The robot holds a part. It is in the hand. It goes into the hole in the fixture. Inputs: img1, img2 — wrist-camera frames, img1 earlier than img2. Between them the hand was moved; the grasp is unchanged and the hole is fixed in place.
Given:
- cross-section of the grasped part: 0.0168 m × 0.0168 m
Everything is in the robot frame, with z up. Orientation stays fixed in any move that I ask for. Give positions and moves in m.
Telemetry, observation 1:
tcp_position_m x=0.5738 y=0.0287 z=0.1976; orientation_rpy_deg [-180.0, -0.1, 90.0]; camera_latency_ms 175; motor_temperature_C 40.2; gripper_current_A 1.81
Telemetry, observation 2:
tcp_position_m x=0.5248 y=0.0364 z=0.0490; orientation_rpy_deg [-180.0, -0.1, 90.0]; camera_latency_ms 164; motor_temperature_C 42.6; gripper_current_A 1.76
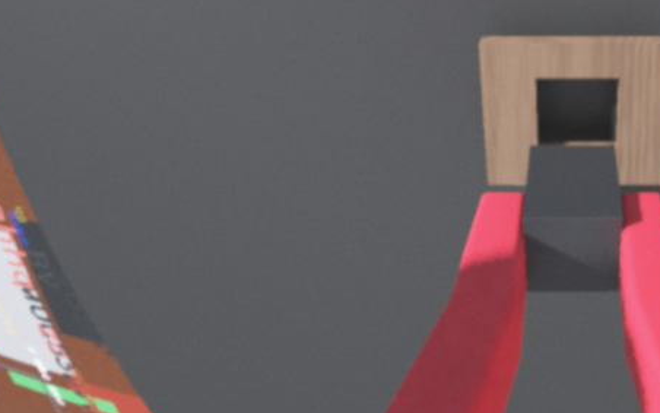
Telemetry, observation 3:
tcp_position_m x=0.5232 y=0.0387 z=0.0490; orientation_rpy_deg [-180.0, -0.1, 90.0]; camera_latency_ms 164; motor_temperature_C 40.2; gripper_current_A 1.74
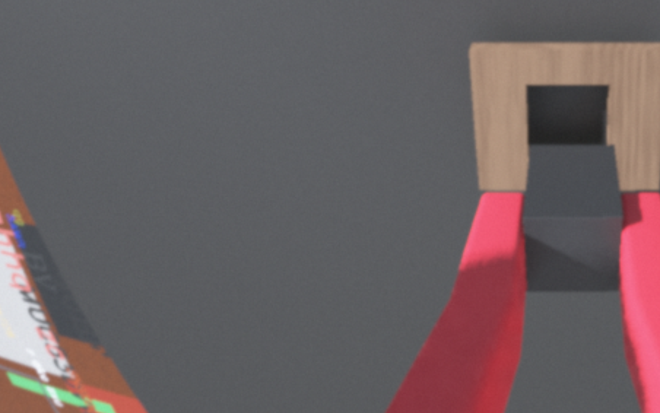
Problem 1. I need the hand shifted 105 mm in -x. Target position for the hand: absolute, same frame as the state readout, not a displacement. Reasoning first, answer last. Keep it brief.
Now at x=0.5232 y=0.0387 z=0.0490
Move by x=-0.1050 y=0.0000 z=0.0000
x: 0.5232 - 0.1050 = 0.4182
y: 0.0387 + 0.0000 = 0.0387
z: 0.0490 + 0.0000 = 0.0490
Answer: x=0.4182 y=0.0387 z=0.0490
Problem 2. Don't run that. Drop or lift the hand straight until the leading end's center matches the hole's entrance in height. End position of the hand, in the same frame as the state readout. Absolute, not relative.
x=0.5232 y=0.0387 z=0.0242
